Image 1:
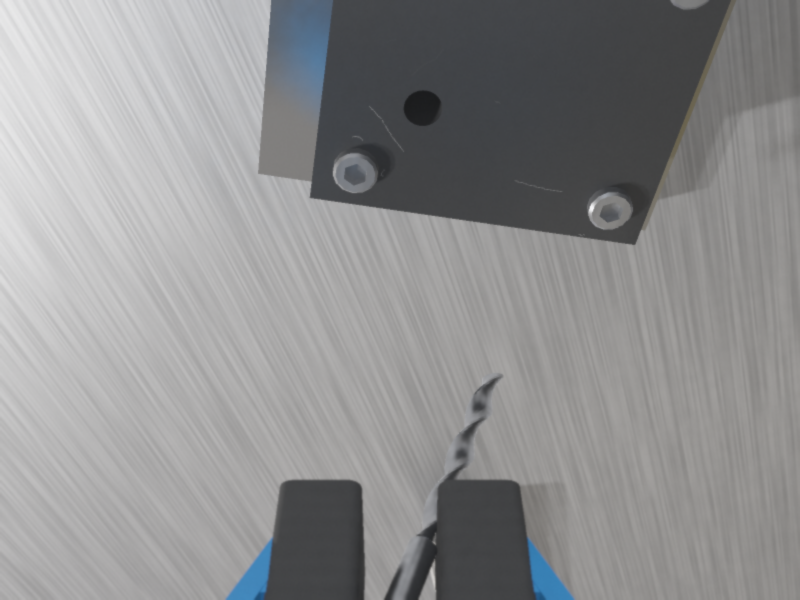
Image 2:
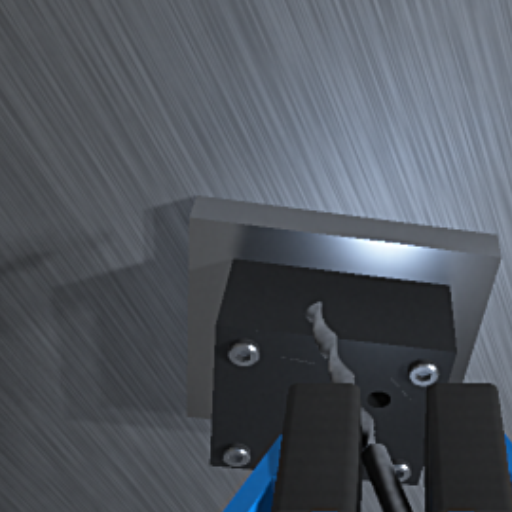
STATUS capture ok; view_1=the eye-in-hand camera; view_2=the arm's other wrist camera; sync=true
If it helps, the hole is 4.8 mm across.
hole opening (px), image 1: [422, 108]
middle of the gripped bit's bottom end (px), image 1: [492, 377]
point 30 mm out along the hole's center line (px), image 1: [427, 241]
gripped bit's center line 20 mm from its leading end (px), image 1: [449, 483]
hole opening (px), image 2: [378, 399]
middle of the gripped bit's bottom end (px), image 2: [313, 308]
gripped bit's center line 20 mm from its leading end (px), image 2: [350, 398]
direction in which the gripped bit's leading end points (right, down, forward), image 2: [-0.34, -0.55, 0.76]
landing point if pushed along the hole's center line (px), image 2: [318, 263]
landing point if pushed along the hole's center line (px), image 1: [486, 324]
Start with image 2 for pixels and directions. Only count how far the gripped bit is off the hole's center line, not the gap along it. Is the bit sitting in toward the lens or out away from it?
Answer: in
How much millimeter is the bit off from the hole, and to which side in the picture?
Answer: 12 mm to the left
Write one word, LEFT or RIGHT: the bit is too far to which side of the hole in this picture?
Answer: LEFT
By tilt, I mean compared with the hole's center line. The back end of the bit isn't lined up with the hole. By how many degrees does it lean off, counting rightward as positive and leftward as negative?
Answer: +19°
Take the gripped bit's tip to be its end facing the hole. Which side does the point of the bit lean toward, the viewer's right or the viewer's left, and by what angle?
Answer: The viewer's left, 19°
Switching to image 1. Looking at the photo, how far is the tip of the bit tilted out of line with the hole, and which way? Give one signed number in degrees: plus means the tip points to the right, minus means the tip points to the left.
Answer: 19°
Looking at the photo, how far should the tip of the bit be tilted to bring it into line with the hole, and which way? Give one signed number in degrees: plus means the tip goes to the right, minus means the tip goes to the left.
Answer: -19°
